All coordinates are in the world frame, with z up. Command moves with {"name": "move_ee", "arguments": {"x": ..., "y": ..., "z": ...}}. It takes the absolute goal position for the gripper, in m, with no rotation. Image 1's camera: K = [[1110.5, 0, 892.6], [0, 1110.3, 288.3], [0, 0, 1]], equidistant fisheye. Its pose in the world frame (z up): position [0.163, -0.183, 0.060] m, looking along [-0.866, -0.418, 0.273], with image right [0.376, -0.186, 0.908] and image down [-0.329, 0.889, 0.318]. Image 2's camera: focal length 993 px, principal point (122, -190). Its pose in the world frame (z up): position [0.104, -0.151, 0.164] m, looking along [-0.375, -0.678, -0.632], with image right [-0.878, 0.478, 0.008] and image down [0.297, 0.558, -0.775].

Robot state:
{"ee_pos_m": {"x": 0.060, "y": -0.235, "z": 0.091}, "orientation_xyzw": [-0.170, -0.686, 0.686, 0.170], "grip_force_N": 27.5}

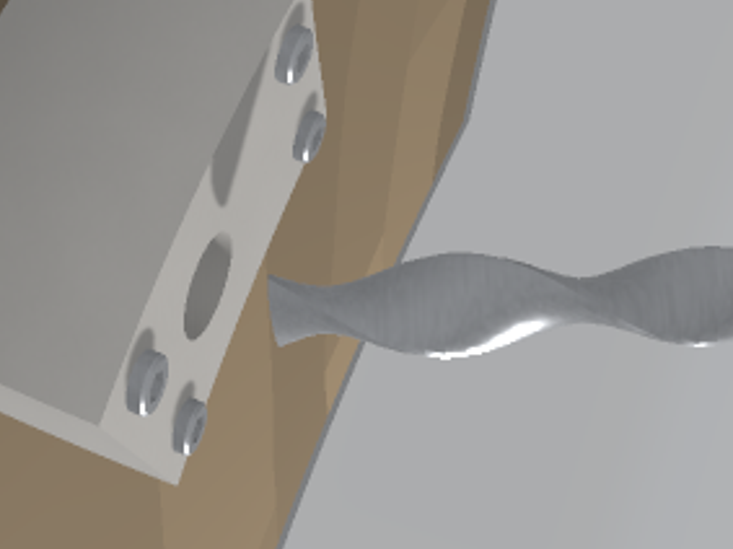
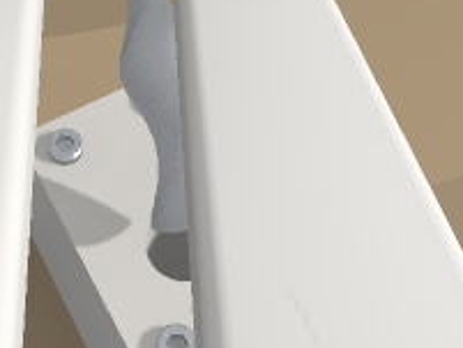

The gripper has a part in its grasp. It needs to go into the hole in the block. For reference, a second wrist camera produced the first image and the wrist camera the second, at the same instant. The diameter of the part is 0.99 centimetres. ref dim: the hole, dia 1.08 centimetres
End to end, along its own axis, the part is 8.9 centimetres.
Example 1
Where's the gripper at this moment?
{"x": 0.060, "y": -0.235, "z": 0.091}
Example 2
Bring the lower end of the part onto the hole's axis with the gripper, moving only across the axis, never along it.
{"name": "move_ee", "arguments": {"x": 0.060, "y": -0.235, "z": 0.091}}
